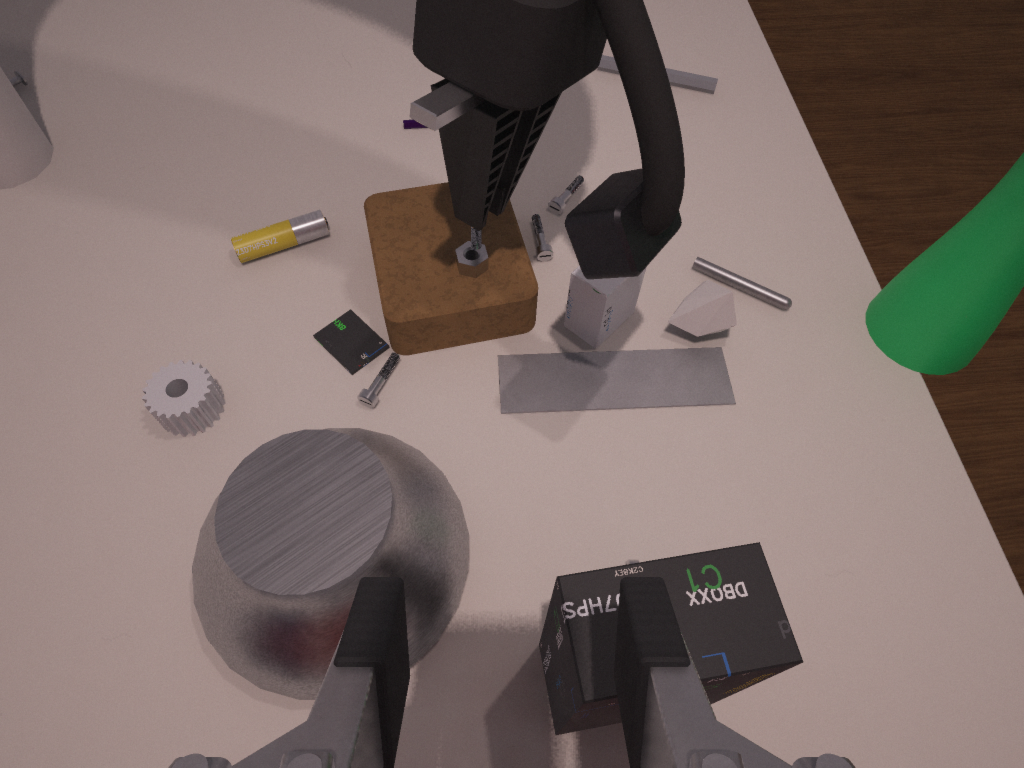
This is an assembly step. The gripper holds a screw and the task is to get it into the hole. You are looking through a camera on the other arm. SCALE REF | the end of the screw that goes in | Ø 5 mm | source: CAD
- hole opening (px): [471, 253]
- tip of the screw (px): [476, 246]
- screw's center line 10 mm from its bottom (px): [476, 232]
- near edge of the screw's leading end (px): [476, 250]
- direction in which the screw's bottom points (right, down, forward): [-0.05, 0.49, 0.87]
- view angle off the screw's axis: 41°
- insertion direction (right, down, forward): [-0.02, 0.52, 0.86]
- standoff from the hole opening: 6 mm
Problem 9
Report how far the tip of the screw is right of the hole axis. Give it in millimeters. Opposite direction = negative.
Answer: +2
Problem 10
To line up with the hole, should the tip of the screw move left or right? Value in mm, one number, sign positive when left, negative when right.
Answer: +2
